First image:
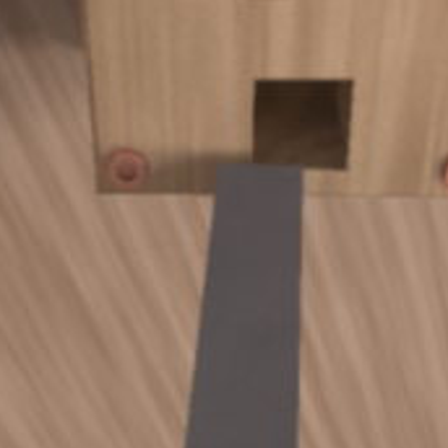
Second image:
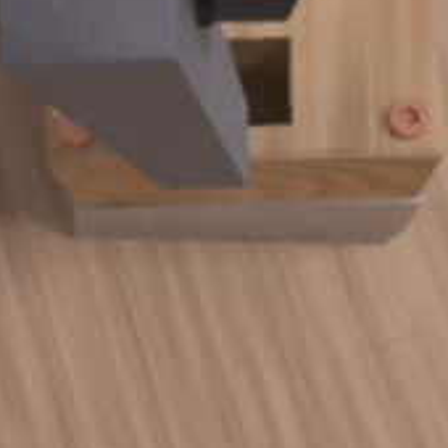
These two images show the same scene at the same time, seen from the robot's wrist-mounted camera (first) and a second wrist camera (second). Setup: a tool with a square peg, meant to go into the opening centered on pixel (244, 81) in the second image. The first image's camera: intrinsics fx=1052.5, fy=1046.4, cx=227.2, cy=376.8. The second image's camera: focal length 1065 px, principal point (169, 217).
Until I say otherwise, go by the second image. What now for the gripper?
Tilt the square peg's back end 3 degrees right and 7 degrees to the far side, pivoting on its tip. Move the square peg 8 mm right and 11 mm to the far side. Then guide it straight in.

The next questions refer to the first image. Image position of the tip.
(260, 198)

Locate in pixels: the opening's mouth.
(301, 125)

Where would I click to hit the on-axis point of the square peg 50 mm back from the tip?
(244, 435)

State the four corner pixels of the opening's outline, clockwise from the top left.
(253, 78), (354, 79), (347, 170), (252, 169)

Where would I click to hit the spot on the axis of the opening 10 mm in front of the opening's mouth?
(303, 154)

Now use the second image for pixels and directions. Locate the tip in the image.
(206, 147)

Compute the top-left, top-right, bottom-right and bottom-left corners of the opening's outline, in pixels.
(198, 39), (290, 36), (292, 125), (198, 127)

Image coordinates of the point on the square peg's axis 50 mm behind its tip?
(163, 85)

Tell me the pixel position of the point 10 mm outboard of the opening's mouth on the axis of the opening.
(243, 60)

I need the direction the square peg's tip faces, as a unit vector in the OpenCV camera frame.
[0.13, 0.07, 0.99]

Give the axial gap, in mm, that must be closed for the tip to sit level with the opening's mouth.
2 mm

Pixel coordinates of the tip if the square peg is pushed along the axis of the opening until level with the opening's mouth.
(207, 151)

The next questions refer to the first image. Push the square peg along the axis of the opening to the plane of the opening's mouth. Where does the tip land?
(260, 192)

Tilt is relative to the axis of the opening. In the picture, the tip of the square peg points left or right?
right
